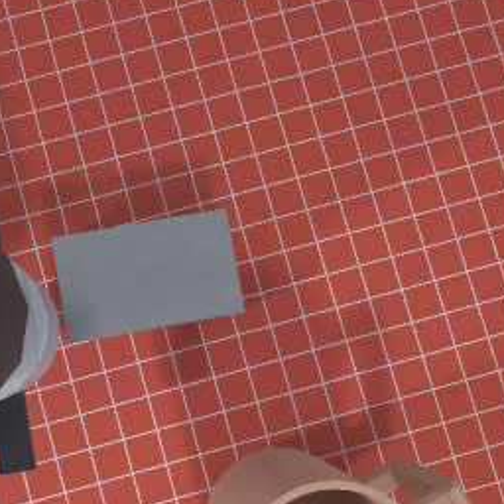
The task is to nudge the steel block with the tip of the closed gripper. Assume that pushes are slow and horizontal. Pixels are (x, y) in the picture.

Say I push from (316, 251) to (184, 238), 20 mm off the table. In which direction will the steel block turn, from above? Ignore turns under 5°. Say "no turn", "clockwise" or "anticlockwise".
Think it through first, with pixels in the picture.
In the picture, it goes mostly left.
The center of mass is at (146, 278).
The push's line passes above the center of mass.
Pushing left, above the center of mass, turns it counterclockwise.
Answer: anticlockwise
